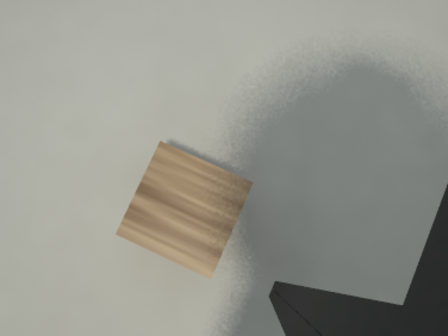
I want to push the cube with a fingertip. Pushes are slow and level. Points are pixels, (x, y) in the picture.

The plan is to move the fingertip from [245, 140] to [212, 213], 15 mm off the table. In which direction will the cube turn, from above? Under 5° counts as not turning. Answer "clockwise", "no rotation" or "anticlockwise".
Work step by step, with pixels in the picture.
In the picture, it goes mostly down.
The center of mass is at [186, 210].
The push's line passes right of the center of mass.
Pushing down, right of the center of mass, turns it clockwise.
Answer: clockwise
